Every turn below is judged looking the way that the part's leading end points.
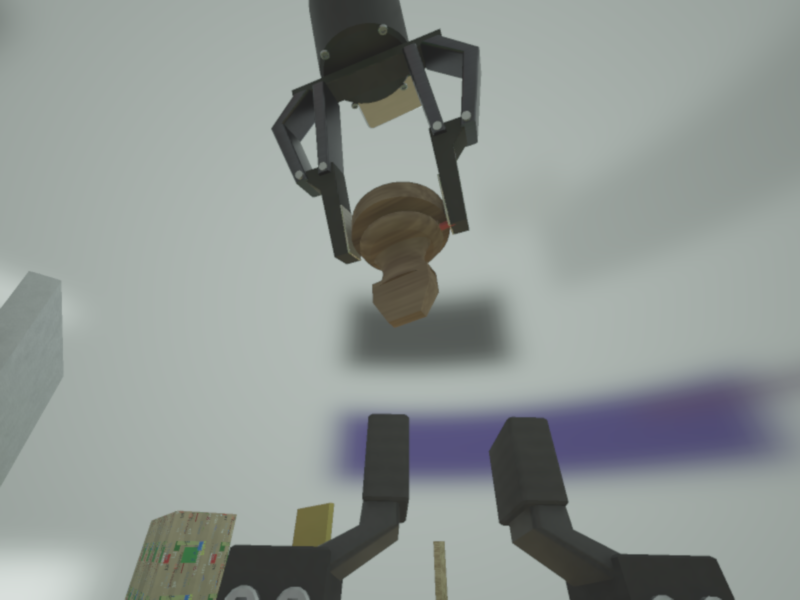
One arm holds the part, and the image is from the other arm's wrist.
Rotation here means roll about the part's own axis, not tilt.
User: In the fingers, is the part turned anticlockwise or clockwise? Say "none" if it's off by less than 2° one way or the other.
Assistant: clockwise
